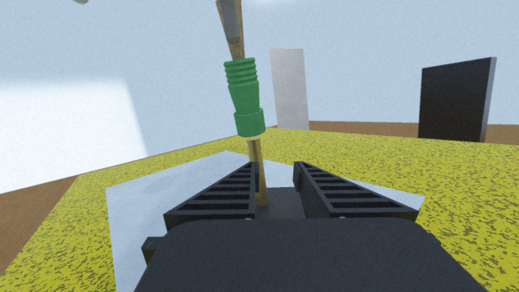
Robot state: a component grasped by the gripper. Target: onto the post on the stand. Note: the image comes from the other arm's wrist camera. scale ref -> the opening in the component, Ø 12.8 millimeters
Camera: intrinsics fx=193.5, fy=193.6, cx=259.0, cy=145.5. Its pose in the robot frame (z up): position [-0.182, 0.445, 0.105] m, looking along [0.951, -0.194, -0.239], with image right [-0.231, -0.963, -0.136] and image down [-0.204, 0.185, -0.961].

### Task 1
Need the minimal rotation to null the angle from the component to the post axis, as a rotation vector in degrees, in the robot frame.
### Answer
[3, 10, 0]

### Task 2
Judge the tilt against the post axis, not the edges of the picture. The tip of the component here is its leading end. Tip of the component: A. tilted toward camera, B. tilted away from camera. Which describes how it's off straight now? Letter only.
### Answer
B

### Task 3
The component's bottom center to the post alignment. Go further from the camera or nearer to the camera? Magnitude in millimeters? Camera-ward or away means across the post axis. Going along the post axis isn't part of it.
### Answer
Can't tell exactly from this view: probably between 2.0 mm nearer and 16.0 mm further. A closer look or another angle would help.

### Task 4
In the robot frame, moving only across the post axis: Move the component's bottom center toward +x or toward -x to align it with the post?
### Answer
+x

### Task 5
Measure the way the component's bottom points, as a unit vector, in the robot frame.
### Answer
[0.18, -0.06, -0.98]

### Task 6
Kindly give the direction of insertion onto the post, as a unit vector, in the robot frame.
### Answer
[0.00, 0.00, -1.00]

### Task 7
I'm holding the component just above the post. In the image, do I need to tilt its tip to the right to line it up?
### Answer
No

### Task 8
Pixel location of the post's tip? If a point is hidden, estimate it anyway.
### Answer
(252, 138)

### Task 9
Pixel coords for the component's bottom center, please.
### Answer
(251, 131)

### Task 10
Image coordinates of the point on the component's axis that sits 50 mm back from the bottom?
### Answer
(239, 64)

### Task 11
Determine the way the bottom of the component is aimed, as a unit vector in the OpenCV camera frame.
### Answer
[0.15, 0.90, 0.42]

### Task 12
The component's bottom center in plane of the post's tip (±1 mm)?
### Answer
no

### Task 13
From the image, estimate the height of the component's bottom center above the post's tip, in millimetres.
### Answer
8.1 mm

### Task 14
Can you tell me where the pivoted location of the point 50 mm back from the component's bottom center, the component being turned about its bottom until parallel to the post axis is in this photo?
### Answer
(241, 65)

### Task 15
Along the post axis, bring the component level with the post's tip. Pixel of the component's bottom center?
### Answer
(253, 141)

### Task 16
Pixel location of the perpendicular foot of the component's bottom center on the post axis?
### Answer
(251, 129)
